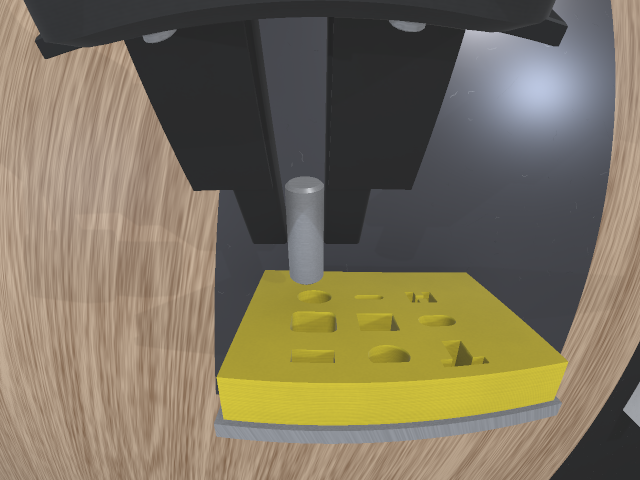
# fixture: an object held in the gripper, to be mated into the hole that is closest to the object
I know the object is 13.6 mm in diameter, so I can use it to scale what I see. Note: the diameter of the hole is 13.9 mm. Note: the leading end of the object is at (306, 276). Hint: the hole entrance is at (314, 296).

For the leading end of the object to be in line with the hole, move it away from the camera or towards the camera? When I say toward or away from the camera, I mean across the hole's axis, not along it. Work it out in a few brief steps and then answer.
Leading end at (306, 276), hole at (314, 296)
Gap along the axis ≈ 7.2 mm
Pushed straight in, it lands at (306, 292)
Its miss has a component of 3.9 px away from the camera
Scale that way ≈ 0.94 px/mm
Offset = 3.9 / 0.94 = 4.1 mm
=> towards
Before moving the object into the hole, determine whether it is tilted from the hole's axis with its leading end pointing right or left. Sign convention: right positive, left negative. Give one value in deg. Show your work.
Leading end at (306, 276)
30 mm back along its center line: (304, 209)
If it were straight, that would be at (307, 202)
The difference has a component of 2.3 px left
At about 2.69 px/mm, that's 2.3 / 2.69 = 0.9 mm
Its rear end leans asin(0.9 / 30) = 2° that way, so its leading end points right
=> 2
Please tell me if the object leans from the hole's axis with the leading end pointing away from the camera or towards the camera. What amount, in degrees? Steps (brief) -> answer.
If it were straight, the object would be seen about 70° from end-on
It's seen about 52° from end-on
Its rear end leans 70 - 52 = 18° towards the camera, so its leading end points away from the camera
=> 18° away
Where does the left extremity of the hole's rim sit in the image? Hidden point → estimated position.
(297, 296)
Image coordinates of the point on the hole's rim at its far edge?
(314, 290)
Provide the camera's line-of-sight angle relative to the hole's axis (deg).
67
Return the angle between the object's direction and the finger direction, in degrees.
31
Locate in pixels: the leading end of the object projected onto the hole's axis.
(314, 279)
